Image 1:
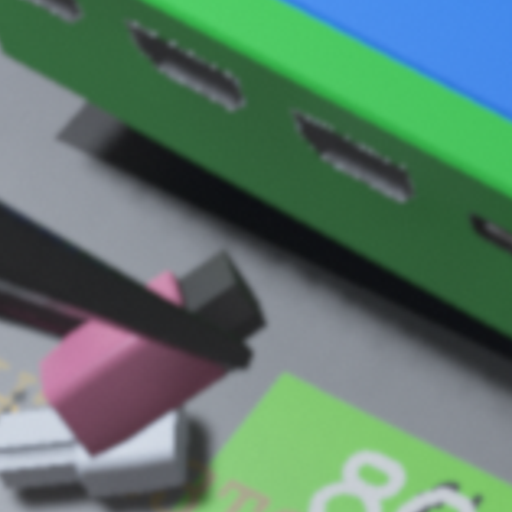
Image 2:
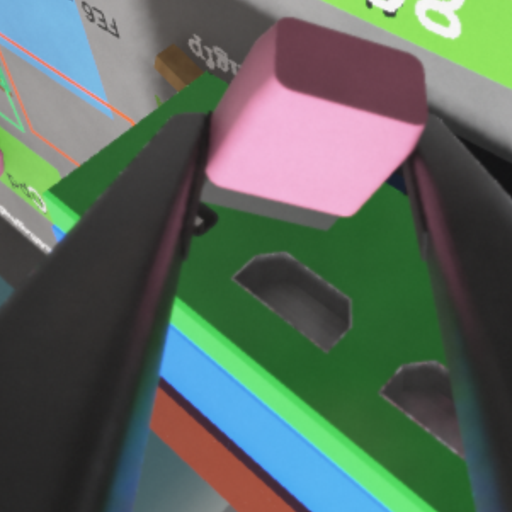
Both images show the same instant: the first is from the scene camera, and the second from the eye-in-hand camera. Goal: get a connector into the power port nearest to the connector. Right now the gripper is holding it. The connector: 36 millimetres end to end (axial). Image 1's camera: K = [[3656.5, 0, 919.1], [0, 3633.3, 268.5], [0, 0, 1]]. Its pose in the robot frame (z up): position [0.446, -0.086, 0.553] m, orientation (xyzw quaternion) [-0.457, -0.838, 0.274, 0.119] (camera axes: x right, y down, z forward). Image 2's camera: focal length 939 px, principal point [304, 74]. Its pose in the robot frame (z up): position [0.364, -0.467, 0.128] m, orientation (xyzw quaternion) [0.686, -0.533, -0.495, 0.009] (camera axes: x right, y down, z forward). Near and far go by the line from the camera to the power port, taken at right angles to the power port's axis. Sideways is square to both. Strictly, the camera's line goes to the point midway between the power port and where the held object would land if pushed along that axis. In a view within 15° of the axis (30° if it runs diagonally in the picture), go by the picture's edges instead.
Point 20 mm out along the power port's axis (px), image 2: [290, 231]
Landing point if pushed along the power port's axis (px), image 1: [366, 158]
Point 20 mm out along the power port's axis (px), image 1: [280, 241]
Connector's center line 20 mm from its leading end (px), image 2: [309, 128]
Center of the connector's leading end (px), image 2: [263, 190]
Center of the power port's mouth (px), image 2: [297, 294]
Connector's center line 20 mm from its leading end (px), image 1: [145, 357]
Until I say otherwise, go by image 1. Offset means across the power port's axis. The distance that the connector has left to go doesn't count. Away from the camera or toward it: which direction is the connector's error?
Toward the camera.
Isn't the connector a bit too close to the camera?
Yes
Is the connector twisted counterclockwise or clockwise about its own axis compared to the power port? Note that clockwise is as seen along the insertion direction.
Counterclockwise
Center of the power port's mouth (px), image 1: [355, 159]
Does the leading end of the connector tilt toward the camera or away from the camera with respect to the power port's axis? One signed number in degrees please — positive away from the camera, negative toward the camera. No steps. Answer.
-24
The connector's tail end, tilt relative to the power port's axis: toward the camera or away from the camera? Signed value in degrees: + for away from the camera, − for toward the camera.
24
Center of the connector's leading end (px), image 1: [247, 289]
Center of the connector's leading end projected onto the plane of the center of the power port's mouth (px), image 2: [277, 294]
